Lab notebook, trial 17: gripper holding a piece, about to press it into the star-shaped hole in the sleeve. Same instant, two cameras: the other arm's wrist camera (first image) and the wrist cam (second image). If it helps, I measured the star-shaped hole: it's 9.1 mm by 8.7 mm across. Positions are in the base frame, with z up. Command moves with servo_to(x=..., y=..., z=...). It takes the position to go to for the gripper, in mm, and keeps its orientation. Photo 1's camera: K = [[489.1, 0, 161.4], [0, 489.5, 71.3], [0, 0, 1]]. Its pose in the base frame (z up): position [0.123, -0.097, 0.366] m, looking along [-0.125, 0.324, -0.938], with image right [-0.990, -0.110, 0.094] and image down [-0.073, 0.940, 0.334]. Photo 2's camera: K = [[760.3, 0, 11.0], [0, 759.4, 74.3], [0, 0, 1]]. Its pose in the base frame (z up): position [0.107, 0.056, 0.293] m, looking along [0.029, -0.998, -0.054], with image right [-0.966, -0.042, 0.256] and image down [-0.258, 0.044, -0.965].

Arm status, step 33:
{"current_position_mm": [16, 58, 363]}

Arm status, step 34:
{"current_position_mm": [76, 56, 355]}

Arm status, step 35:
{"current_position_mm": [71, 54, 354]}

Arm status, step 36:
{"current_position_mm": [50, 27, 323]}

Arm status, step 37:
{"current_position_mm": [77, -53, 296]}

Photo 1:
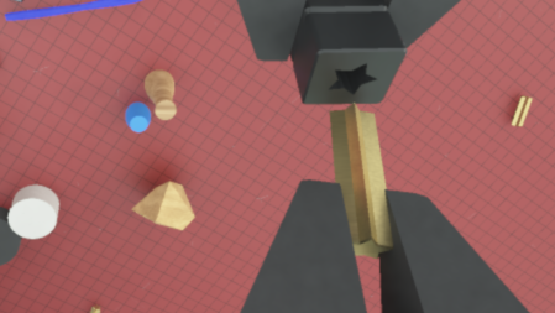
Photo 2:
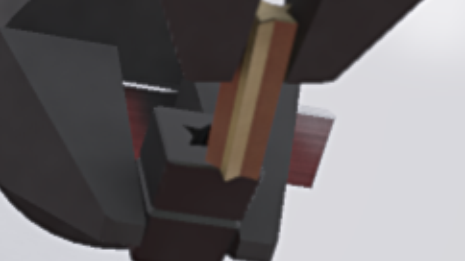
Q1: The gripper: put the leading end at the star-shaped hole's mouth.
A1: servo_to(x=80, y=-61, z=299)

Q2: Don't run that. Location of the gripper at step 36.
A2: [50, 27, 323]
